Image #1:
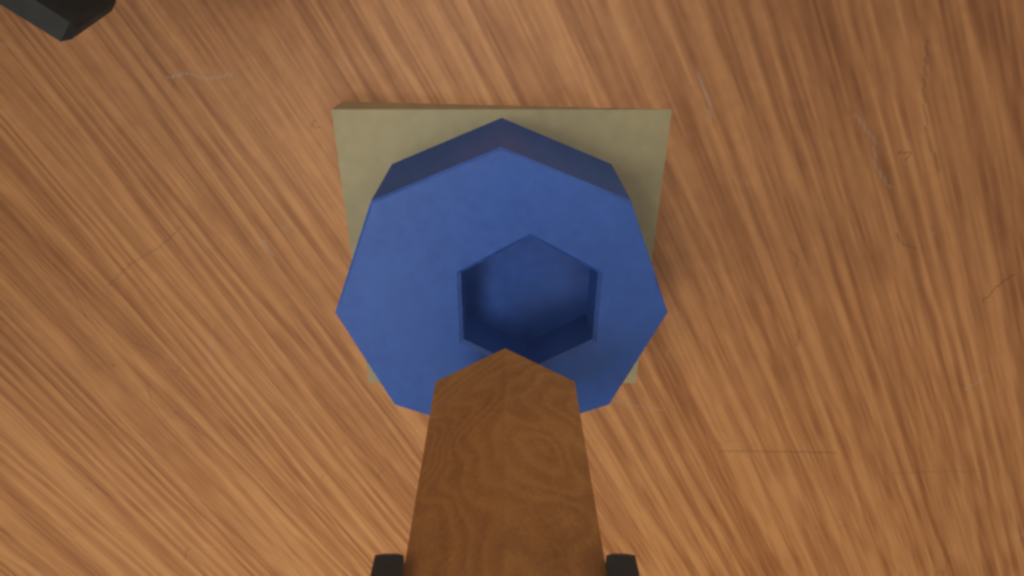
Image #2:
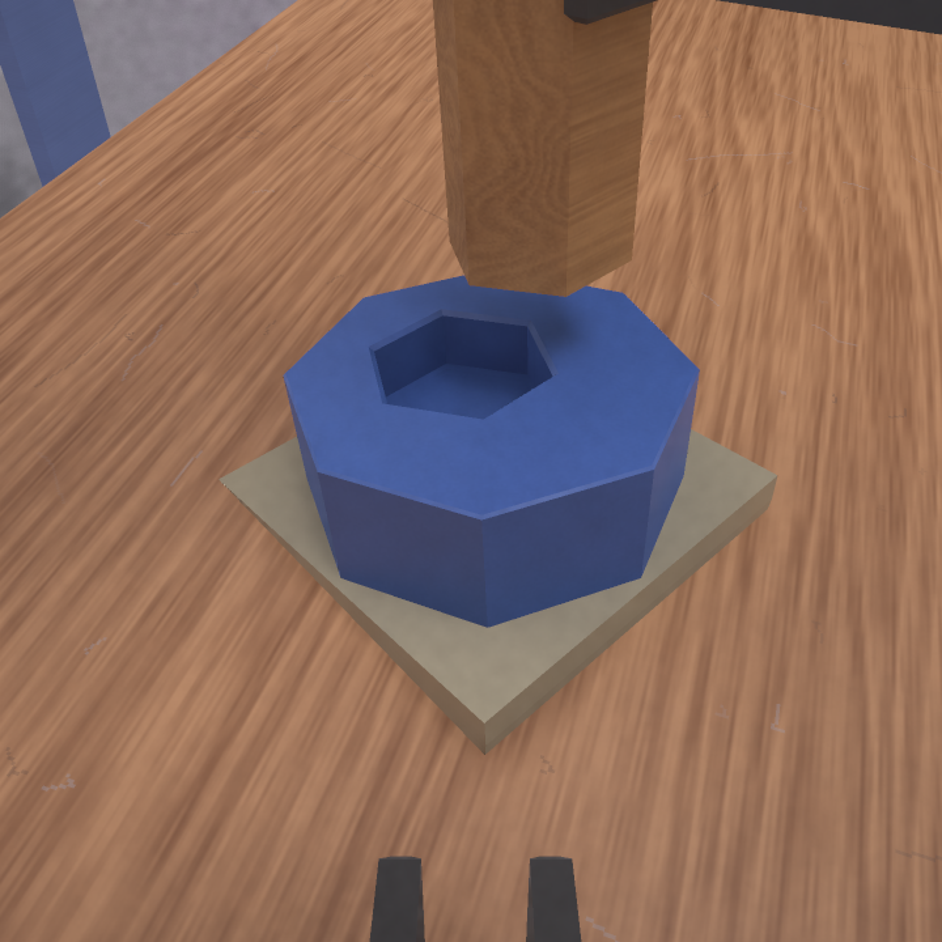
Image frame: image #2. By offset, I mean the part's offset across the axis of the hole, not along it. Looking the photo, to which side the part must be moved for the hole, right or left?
Left
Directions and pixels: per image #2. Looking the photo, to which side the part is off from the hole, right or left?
Right
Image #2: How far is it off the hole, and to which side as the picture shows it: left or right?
16.2 mm to the right
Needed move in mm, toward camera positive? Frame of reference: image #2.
6.9 mm
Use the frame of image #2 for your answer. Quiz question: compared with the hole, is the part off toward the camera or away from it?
Away from it
